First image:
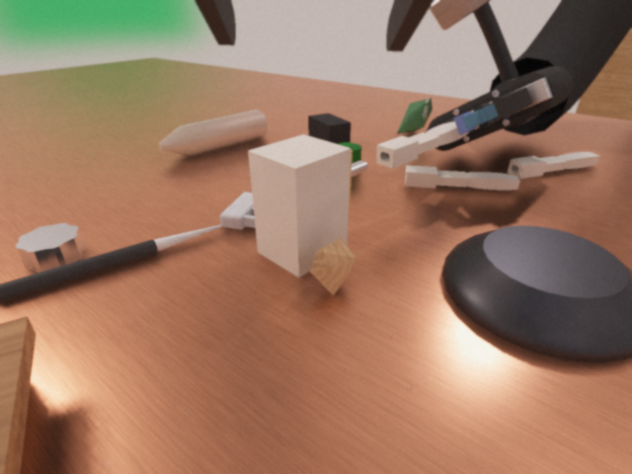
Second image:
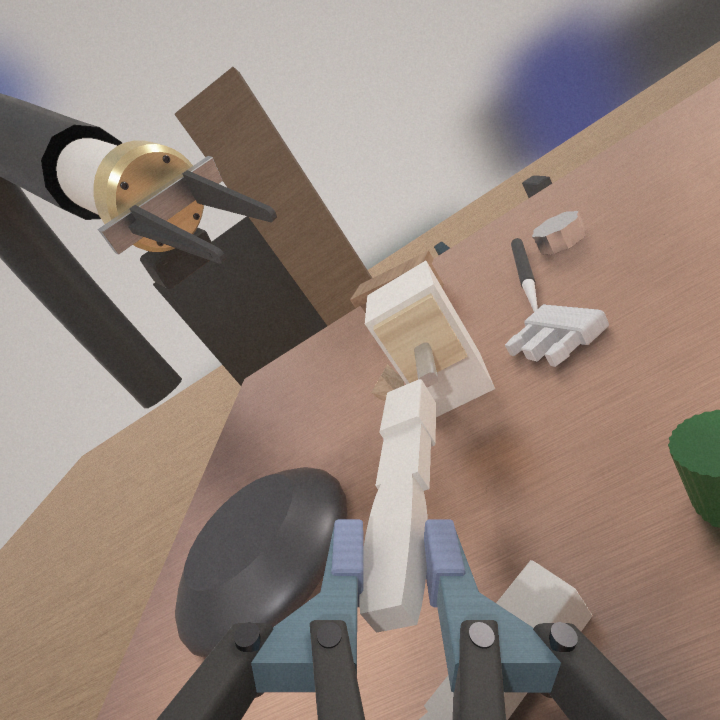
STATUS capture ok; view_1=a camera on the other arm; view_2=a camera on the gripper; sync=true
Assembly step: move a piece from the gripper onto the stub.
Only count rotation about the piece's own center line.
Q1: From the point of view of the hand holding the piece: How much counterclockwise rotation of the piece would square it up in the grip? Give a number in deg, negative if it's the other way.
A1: -31
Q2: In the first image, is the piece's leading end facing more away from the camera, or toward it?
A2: Toward
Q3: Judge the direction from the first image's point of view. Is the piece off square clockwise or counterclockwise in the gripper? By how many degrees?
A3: 31 degrees clockwise
